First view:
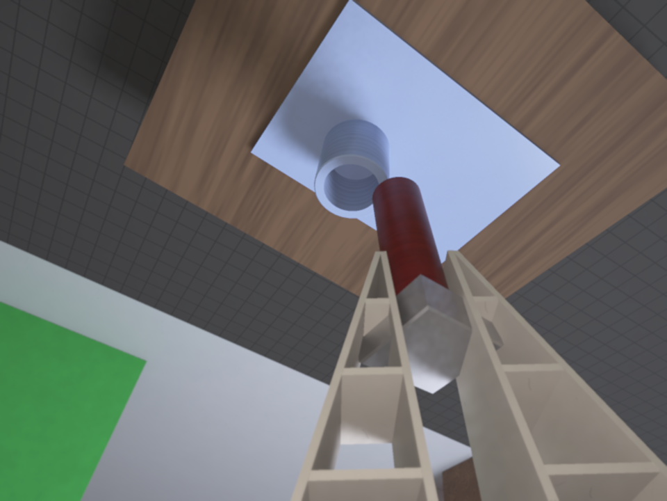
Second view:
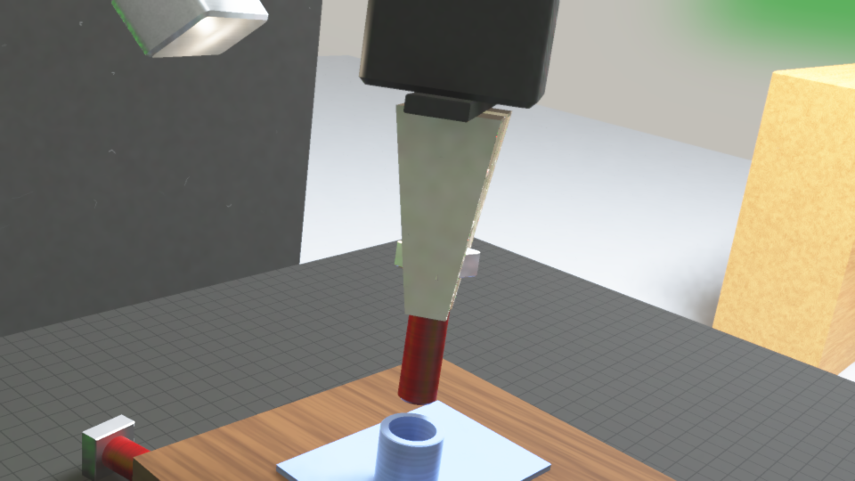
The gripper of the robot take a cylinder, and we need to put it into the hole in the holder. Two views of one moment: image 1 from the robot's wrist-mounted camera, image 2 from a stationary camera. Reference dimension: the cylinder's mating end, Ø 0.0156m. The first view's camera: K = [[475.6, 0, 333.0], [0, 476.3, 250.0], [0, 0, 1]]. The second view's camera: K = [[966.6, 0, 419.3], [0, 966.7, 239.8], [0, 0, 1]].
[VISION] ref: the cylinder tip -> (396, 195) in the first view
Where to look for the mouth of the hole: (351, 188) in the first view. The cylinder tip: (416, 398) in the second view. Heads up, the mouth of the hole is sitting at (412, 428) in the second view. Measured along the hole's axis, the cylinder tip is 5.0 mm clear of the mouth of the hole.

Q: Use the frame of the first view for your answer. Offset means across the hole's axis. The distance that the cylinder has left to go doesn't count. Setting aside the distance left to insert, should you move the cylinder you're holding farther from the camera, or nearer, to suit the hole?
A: Farther
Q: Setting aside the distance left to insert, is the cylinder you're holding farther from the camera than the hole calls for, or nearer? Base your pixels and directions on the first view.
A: Nearer
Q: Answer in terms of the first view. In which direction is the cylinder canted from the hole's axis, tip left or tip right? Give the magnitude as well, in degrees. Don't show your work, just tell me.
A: Left, 7°
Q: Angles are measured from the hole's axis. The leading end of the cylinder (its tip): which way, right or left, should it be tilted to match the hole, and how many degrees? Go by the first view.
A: Right, 7°
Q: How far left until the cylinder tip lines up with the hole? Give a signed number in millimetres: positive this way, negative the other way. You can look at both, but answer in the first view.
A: +15
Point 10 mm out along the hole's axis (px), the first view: (349, 206)
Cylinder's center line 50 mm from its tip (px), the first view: (421, 312)
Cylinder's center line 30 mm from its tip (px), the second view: (427, 326)
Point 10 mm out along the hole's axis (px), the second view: (415, 405)
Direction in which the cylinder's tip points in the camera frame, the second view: [-0.14, 0.97, 0.20]
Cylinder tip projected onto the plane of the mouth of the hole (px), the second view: (415, 410)
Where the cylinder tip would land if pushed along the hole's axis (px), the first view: (396, 186)
